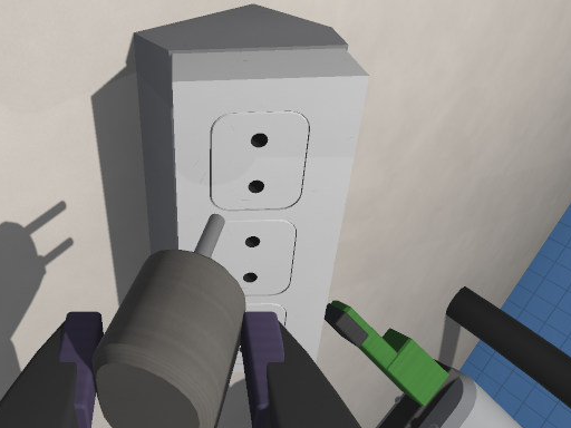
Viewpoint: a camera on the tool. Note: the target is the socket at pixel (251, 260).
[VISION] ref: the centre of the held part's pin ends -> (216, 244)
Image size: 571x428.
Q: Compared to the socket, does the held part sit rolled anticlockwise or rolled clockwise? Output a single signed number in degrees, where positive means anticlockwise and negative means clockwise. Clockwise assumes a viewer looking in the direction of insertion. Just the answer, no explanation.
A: -2.0
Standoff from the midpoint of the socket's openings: 33 mm
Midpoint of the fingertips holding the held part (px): (171, 324)
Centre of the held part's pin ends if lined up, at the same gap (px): (266, 338)
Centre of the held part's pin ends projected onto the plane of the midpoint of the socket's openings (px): (208, 173)
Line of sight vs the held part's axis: 47.8°
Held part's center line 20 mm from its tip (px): (192, 301)
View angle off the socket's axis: 46.9°

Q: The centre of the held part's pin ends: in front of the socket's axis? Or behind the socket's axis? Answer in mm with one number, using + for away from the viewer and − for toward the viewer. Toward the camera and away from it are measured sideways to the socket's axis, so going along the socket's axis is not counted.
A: -44

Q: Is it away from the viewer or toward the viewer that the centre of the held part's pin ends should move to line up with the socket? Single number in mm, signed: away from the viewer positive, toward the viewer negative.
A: 44

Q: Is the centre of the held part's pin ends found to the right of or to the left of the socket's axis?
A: Left

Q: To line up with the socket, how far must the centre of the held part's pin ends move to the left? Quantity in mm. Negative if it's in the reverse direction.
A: -10

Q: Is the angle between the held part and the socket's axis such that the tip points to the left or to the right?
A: Right

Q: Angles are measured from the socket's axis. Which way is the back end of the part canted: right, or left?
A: It's canted left.

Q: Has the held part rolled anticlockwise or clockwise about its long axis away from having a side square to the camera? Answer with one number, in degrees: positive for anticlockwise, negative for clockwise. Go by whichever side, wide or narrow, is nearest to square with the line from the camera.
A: 13.1
